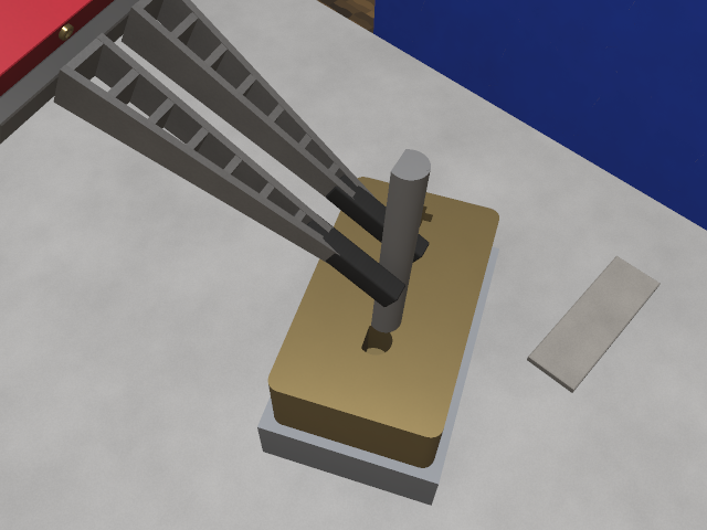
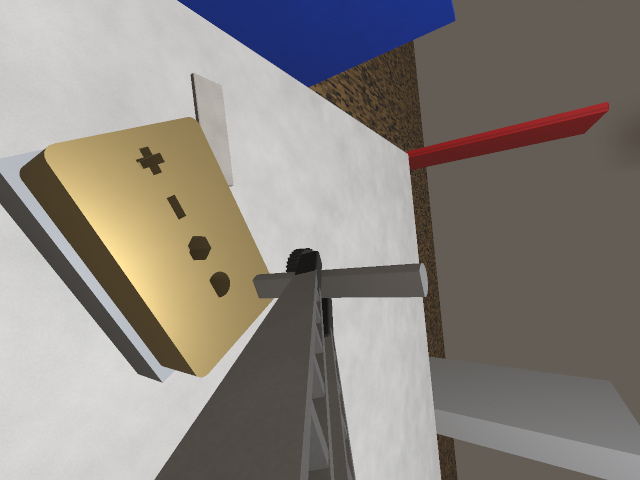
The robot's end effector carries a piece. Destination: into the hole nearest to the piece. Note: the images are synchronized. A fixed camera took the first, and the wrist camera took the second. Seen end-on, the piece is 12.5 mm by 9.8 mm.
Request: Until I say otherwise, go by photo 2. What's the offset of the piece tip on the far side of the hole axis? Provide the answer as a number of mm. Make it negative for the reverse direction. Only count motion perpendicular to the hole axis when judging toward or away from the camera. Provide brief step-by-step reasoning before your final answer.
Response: Photo 2: tip at [260, 286], hole at [219, 284]
Photo 1: tip at [385, 318], hole at [375, 339]
Let g be the gap along the axis, d the offset away from photo 2's camera, and s the offset downward in photo 2
s ≈ 0.8 mm
In photo 2 it looks 20.0 mm out along the axis: 0.61 g + 0.79 d = 20.0
In photo 1 it looks 8.4 mm out along the axis: 0.5 g - 0.66 d - 0.56 s = 8.4
Solving: g = 25.3 mm, d = 5.8 mm
So: 5.8
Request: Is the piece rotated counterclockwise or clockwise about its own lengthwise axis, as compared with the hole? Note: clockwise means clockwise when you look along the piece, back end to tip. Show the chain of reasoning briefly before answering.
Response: Across its tip, its midline runs from [256, 275] to [263, 296]
Matched to the hole, that would run from [255, 276] to [265, 295]
So it's rolled about 9° clockwise
So: clockwise
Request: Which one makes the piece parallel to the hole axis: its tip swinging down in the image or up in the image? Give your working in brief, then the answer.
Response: Tip at [260, 286]
50 mm back along its center line: [344, 282]
If it were straight, that would be at [344, 287]
The difference has a component of 4.1 px up in the image
At about 2.35 px/mm, that's 4.1 / 2.35 = 1.7 mm
Its back end leans asin(1.7 / 50) = 2° that way, so its tip points down in the image
So: up
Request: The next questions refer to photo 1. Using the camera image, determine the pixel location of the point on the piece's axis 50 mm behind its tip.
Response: [398, 236]
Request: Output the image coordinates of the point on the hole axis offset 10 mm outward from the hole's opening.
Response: [376, 327]
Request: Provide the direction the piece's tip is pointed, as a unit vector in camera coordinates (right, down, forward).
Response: [-0.05, 0.58, 0.81]
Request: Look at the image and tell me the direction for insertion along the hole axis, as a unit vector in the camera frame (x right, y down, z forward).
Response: [-0.02, 0.57, 0.82]
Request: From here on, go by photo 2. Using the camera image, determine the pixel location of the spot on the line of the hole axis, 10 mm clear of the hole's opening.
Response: [231, 284]
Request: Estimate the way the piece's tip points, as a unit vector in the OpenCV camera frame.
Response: [-0.84, 0.11, 0.53]
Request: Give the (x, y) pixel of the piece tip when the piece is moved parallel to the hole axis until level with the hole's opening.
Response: [228, 285]
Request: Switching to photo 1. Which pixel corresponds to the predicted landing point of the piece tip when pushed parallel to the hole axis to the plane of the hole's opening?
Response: [382, 350]
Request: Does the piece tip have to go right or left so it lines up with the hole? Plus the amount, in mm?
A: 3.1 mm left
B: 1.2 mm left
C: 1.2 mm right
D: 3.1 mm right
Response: A
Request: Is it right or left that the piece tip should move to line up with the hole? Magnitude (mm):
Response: left, 3.1 mm
